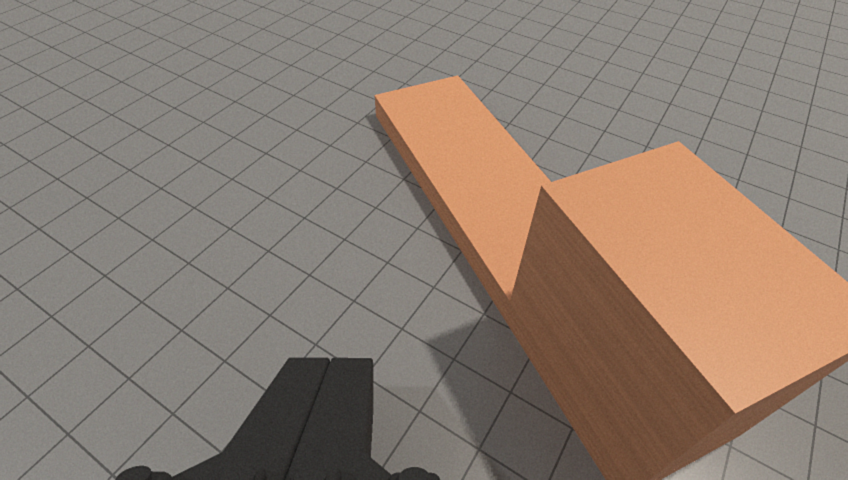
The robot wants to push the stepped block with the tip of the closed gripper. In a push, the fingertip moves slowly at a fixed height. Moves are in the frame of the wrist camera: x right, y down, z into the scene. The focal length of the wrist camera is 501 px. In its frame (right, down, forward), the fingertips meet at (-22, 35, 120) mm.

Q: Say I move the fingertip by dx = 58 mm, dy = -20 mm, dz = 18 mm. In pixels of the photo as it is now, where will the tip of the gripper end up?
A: (555, 292)

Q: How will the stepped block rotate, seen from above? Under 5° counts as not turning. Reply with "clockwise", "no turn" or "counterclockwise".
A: no turn
